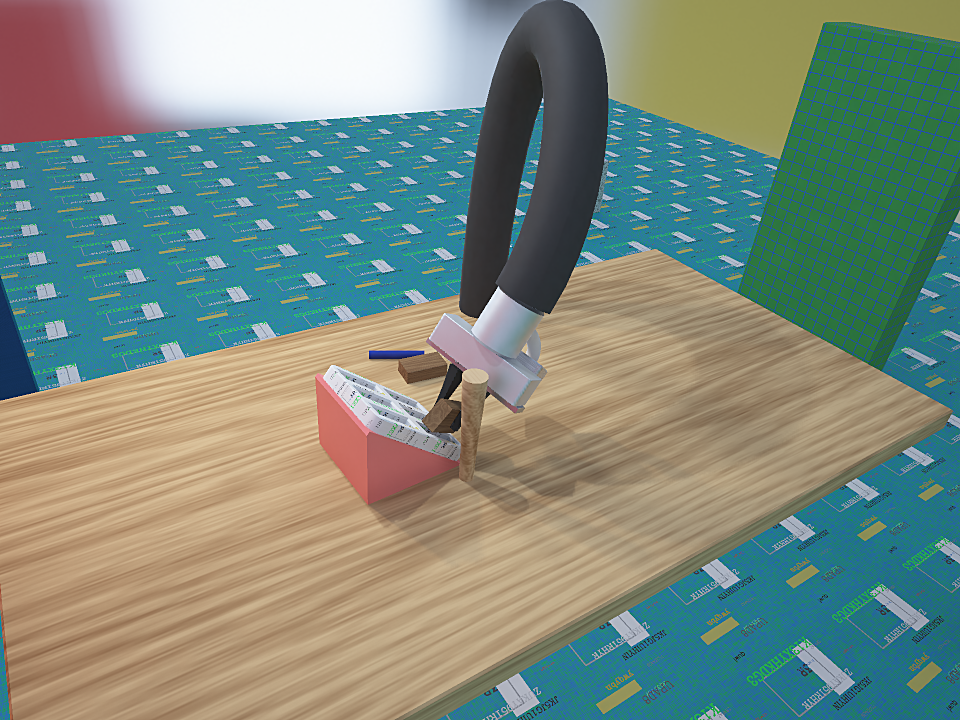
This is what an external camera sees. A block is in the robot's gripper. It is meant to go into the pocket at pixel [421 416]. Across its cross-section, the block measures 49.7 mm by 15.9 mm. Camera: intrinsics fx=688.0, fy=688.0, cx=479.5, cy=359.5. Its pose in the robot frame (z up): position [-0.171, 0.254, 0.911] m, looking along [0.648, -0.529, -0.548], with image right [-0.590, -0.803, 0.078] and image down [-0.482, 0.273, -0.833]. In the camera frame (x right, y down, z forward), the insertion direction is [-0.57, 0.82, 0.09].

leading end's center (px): (437, 427)
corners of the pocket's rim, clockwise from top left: (400, 405), (433, 418), (442, 427), (409, 414)
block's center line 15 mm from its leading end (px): (447, 416)
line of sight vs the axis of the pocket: 78 degrees
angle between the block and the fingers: 9 degrees
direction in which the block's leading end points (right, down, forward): [-0.65, 0.75, 0.16]
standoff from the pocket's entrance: 3.2 mm
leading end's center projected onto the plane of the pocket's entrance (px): (435, 430)
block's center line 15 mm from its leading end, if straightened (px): (446, 415)
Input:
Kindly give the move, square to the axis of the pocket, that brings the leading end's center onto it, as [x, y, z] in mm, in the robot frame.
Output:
[25.1, -0.1, -0.1]
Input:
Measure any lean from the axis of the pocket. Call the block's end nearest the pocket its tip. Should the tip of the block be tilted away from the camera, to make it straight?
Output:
No
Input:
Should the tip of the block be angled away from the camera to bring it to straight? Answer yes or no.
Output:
no
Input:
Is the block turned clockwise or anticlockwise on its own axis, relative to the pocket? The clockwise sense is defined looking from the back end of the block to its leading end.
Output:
anticlockwise
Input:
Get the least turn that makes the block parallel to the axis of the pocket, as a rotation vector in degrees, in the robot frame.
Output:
[-1, 5, 4]
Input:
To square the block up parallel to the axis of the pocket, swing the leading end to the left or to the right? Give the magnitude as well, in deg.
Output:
6 degrees right
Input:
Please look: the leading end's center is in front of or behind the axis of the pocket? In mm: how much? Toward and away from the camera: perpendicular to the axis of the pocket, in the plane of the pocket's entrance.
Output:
Can't tell exactly from this view: probably between 33.0 mm in front and 12.0 mm in front. A closer look or another angle would help.
